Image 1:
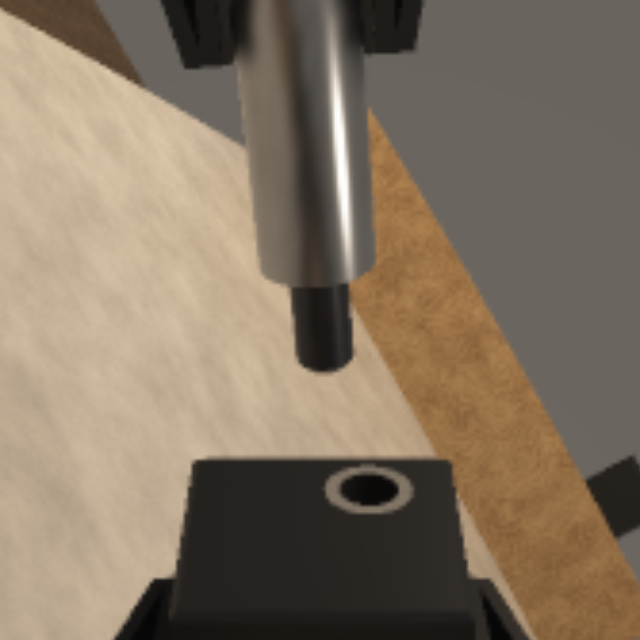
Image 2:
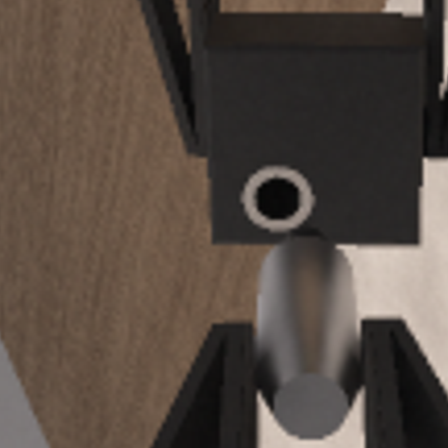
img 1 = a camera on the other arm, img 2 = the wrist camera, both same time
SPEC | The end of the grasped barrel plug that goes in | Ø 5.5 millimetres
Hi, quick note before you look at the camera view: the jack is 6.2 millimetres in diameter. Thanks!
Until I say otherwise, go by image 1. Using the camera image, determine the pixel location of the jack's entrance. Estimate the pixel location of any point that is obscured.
(368, 489)
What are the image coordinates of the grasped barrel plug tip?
(325, 363)
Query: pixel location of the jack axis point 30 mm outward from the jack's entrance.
(375, 211)
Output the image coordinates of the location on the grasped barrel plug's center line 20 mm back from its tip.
(309, 170)
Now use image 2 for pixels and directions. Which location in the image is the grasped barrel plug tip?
(305, 245)
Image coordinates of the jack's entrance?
(277, 199)
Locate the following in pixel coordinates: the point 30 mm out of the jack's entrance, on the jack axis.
(256, 306)
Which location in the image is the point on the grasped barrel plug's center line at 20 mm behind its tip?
(307, 312)
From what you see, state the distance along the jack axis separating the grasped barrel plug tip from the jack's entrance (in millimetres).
14.5
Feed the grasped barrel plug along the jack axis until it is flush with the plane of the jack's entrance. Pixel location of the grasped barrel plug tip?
(311, 198)
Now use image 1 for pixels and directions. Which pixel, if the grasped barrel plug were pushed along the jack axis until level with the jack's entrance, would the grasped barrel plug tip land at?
(325, 490)
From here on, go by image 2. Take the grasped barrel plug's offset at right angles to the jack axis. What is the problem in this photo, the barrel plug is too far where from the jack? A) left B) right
B
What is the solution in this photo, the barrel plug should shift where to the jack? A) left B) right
A
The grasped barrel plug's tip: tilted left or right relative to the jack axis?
Left
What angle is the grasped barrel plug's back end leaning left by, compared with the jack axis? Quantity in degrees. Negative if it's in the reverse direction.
-3
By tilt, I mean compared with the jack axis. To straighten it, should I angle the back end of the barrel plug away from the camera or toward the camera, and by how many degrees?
Away from the camera, 5 degrees
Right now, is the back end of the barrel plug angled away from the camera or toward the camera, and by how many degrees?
Toward the camera, 5 degrees
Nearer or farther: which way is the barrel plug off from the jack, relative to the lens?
Nearer
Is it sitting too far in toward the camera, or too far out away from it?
Too far in toward the camera
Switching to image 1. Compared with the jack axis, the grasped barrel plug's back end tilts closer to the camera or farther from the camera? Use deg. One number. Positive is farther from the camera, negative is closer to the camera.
-4
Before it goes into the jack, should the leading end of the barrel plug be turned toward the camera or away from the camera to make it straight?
toward
